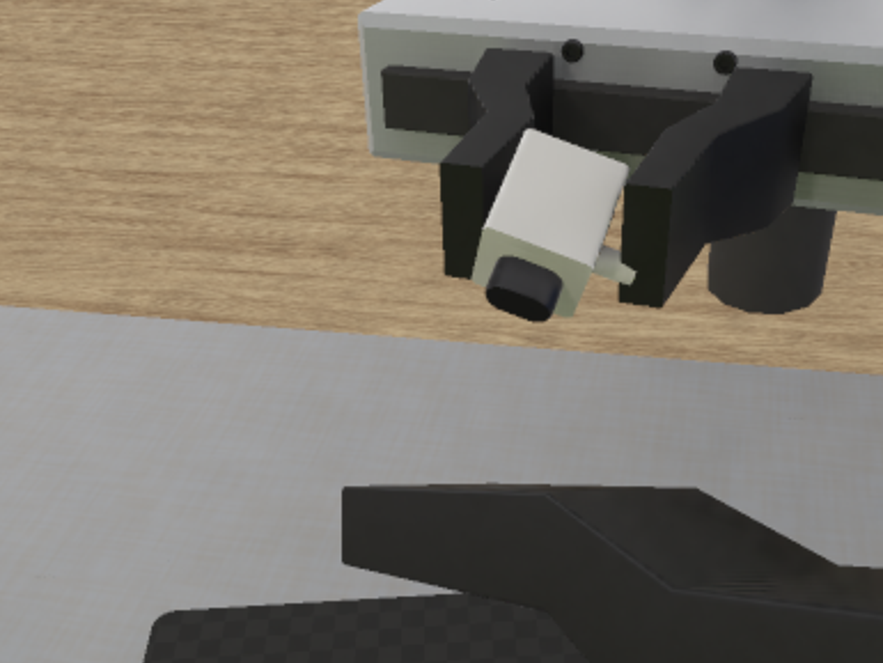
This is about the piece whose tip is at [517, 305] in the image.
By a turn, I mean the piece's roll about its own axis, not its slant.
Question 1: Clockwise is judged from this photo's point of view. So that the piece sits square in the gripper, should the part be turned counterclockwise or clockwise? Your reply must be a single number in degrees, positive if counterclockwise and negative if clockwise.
19.4

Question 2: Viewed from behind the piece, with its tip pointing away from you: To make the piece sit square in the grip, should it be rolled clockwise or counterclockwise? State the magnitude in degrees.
19.4° clockwise

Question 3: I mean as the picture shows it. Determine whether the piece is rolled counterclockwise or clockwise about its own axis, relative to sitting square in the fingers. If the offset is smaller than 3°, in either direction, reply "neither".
clockwise
